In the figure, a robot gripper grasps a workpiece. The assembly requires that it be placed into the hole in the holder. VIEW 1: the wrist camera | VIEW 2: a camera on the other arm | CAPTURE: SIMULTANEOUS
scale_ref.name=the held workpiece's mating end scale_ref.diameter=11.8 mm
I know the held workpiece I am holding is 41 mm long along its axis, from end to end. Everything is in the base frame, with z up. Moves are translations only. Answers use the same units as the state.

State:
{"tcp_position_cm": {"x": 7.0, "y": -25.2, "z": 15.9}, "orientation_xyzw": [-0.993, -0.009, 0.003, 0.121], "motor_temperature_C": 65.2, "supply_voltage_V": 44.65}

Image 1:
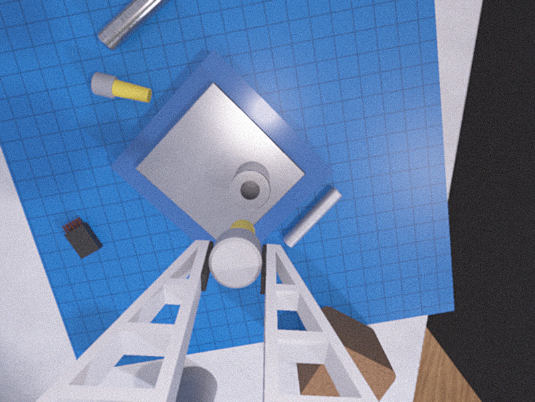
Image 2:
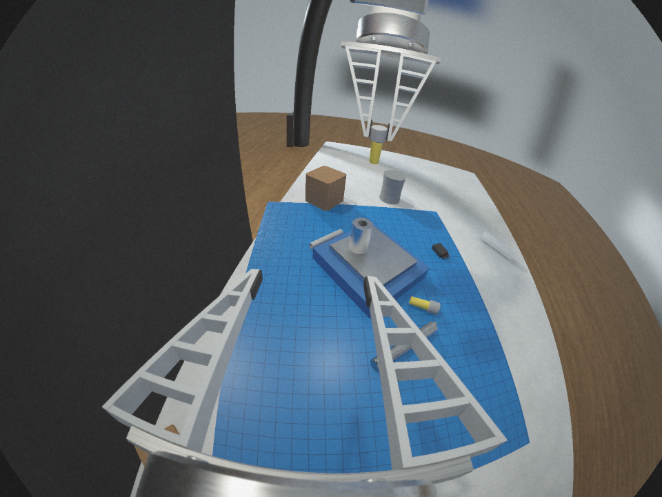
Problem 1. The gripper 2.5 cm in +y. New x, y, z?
{"x": 7.0, "y": -22.7, "z": 15.9}
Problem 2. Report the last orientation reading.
[-0.993, -0.009, 0.003, 0.121]
